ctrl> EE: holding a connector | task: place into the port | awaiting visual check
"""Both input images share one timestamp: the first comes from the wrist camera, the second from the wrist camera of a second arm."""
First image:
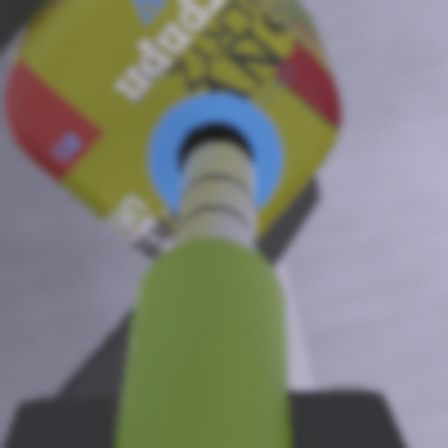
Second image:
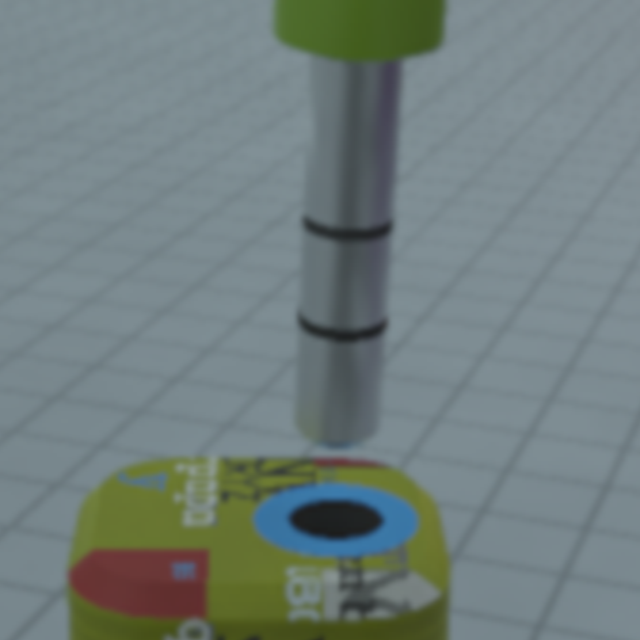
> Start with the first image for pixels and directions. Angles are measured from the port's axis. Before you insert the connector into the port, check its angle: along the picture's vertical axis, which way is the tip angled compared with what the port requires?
Up
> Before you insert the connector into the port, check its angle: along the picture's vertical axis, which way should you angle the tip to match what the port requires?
Down
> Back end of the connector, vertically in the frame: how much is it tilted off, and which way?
5.2°, down
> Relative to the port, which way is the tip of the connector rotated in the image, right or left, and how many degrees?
Right, 2.2 degrees
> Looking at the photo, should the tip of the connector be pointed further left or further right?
It should be pointed further left.
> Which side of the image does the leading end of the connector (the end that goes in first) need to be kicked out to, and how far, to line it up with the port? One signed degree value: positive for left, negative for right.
2.2°
